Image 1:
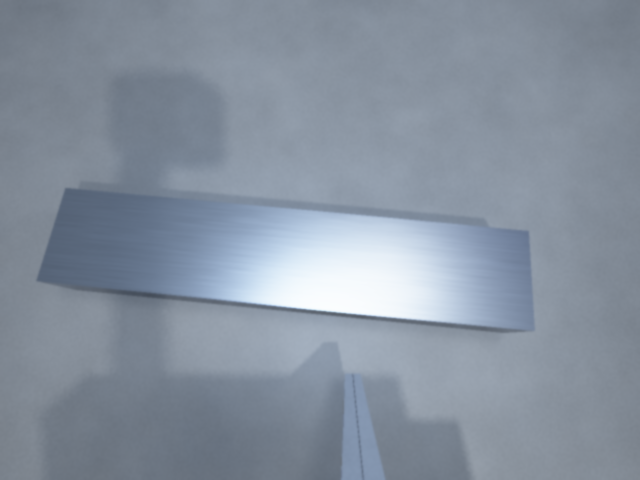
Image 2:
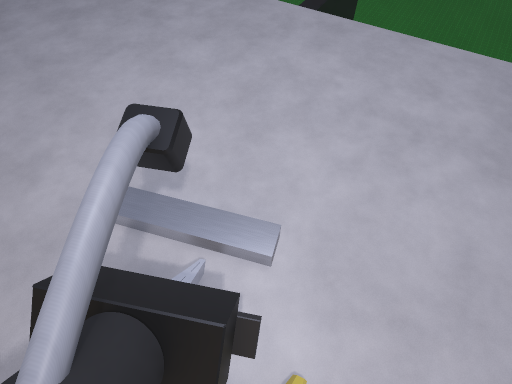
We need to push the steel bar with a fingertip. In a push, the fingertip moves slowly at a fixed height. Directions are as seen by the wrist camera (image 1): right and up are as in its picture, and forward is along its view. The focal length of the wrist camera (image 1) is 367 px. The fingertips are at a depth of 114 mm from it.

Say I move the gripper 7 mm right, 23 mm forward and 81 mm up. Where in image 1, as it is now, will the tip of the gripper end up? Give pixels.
[363, 144]

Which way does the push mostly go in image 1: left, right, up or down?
up

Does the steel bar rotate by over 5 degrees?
Yes

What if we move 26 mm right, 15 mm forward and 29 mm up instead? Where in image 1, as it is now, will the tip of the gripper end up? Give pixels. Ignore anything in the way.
[420, 286]

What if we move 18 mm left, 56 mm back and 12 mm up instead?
[271, 448]
